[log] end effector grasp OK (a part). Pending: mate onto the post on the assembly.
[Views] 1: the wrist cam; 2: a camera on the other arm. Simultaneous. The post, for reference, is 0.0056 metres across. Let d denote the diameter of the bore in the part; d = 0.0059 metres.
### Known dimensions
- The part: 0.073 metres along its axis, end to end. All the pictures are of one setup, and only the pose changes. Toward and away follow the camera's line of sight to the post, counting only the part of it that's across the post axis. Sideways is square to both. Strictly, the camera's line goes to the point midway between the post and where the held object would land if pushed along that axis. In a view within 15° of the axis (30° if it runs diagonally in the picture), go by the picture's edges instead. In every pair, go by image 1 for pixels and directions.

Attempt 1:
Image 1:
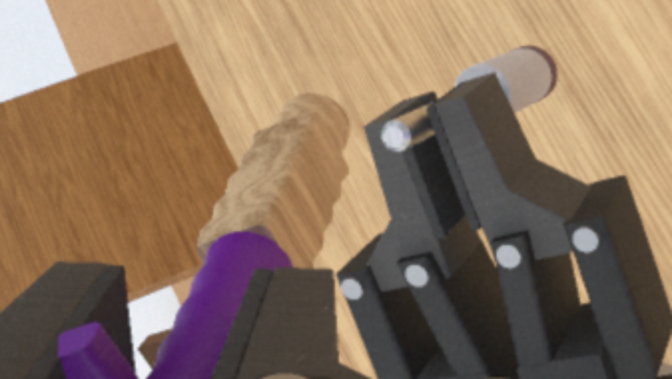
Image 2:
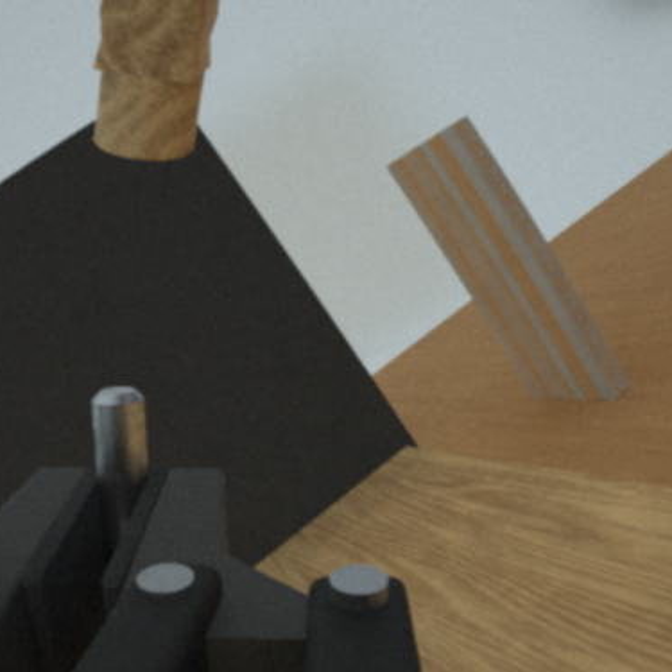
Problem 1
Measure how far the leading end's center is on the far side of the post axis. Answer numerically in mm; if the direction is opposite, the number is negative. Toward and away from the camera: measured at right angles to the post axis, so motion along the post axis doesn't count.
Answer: -2.8
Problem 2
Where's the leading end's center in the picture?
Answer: (314, 125)
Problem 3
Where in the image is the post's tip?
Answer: (393, 137)
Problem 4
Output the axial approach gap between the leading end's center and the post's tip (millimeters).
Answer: 25.9 mm

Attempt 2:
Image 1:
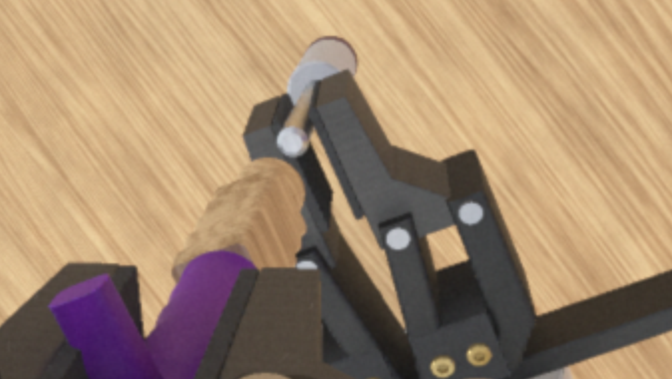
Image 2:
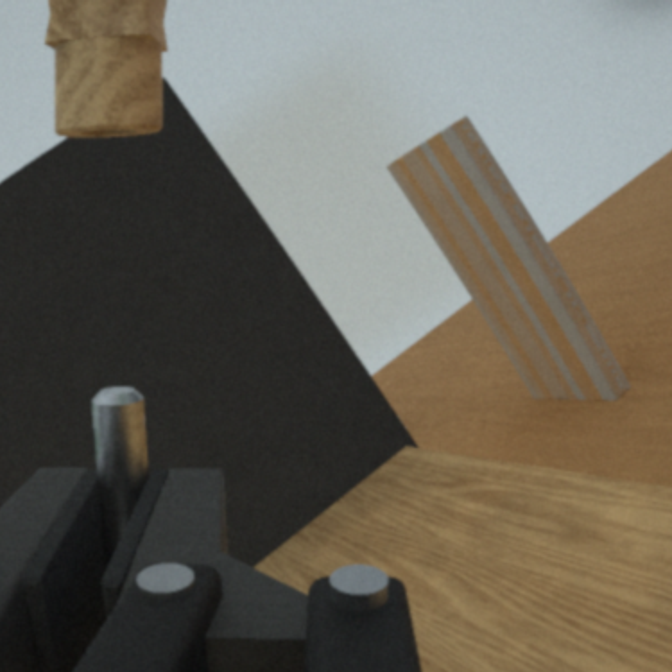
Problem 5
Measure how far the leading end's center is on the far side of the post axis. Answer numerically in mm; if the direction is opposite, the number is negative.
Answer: 0.0
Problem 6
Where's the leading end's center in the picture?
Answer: (269, 191)
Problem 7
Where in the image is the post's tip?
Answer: (292, 143)
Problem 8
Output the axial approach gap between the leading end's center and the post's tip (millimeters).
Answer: 26.9 mm
